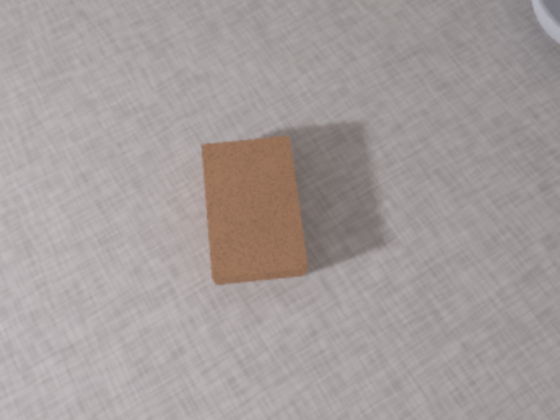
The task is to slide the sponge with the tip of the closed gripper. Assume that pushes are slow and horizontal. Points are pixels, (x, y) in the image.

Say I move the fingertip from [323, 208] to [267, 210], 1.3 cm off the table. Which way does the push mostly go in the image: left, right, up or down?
left

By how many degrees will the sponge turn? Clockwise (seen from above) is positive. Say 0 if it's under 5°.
0
